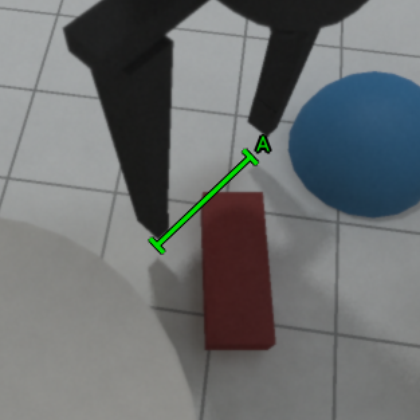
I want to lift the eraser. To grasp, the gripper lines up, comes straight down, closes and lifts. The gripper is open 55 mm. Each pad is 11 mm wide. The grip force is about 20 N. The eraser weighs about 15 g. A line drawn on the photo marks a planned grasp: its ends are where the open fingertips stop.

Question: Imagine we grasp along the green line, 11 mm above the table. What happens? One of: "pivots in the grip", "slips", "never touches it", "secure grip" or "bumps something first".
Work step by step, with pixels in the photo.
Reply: Open fingertips: (156, 245) and (250, 157)
Way in: clear.
The fingers overlap it by 2 mm from their tips.
They meet a corner or a slope.
That's too steep for friction to hold.
Answer: slips
